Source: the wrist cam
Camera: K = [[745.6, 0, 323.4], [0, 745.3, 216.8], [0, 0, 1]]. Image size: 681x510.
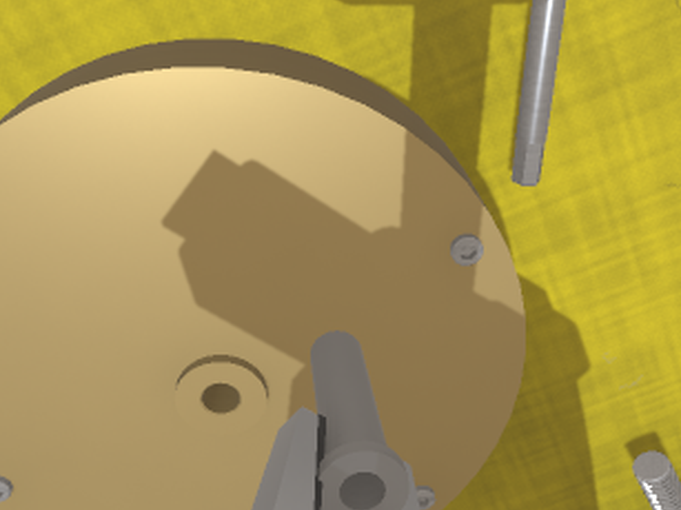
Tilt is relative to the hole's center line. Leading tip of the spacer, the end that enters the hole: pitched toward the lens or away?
Away

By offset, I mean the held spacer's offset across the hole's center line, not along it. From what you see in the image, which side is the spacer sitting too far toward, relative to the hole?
The right

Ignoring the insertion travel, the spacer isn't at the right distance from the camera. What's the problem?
It's too close to the camera.

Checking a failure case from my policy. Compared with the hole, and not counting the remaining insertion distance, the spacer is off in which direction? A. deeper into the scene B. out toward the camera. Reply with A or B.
B

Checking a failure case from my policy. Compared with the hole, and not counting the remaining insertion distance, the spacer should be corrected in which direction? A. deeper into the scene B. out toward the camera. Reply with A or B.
A
